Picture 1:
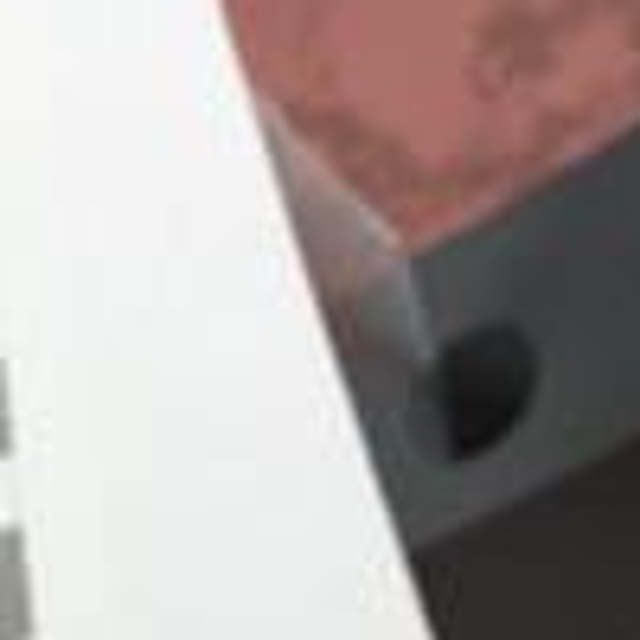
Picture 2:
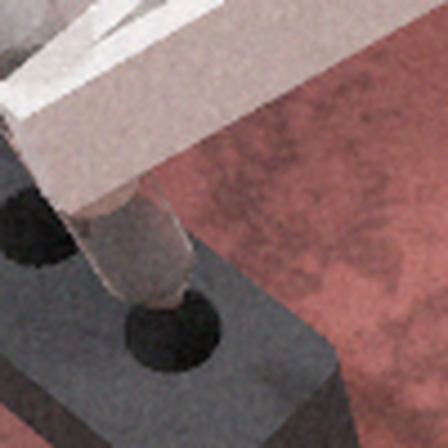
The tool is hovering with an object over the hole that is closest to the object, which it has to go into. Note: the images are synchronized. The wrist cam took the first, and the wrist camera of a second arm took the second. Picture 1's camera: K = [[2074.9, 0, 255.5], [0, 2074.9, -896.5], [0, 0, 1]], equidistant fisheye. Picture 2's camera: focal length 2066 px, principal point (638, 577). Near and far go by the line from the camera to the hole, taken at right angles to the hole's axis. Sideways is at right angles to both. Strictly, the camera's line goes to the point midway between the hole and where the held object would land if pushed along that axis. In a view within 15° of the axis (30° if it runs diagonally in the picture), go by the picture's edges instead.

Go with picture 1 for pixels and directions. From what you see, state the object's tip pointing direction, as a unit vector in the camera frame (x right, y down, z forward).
[0.58, 0.80, 0.18]
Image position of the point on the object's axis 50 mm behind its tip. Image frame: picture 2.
(33, 75)
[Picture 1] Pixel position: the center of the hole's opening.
(465, 393)
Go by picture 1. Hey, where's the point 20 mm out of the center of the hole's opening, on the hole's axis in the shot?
(302, 266)
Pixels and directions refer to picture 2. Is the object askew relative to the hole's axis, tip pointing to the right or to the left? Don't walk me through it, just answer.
Right
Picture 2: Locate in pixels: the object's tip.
(170, 299)
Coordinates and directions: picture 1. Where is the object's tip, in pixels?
(414, 365)
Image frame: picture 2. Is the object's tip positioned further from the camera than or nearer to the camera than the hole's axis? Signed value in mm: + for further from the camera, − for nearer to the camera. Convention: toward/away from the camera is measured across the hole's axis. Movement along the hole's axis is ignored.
0
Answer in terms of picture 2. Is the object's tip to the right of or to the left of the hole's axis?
Right
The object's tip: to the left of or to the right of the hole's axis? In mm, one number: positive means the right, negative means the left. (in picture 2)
1
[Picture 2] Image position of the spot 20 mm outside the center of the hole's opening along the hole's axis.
(141, 250)
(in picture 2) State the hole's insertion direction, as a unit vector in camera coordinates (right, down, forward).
[-0.03, 0.35, 0.94]
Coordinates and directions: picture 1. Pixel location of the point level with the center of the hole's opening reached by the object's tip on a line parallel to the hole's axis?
(466, 404)
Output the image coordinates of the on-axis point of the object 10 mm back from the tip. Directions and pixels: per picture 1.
(335, 290)
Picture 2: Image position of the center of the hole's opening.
(173, 329)
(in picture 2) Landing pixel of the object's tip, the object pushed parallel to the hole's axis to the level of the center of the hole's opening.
(180, 324)
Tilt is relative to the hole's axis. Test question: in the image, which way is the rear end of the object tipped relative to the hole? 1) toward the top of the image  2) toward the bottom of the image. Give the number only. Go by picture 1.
1
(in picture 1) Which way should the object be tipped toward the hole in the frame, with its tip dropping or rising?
rising
